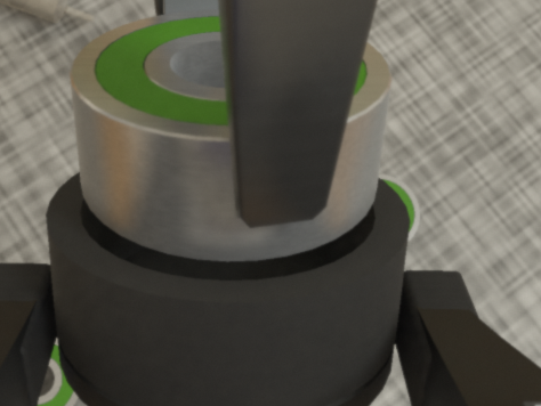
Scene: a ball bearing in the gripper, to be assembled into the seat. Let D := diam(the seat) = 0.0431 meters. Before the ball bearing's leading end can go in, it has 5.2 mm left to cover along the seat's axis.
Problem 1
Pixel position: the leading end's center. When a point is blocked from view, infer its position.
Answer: [228, 171]
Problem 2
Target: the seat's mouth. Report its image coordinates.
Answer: [227, 203]
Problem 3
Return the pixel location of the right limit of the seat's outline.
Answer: [373, 206]
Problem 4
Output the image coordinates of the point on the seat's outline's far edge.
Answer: [228, 149]
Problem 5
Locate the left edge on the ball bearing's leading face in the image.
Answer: [83, 168]
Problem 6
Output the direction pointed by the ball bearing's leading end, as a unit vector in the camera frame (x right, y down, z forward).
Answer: [0.00, 0.84, 0.54]
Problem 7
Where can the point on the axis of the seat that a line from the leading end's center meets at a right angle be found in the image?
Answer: [227, 171]
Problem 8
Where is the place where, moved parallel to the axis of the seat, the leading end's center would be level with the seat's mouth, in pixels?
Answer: [227, 203]
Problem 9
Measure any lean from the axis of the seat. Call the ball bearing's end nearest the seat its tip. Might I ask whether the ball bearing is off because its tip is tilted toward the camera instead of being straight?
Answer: No
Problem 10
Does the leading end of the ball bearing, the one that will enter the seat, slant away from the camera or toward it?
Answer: away
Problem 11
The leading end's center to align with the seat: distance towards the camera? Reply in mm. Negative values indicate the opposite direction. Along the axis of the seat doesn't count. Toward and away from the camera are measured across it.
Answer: +0.1
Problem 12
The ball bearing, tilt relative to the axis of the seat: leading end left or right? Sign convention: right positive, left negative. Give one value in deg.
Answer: 0
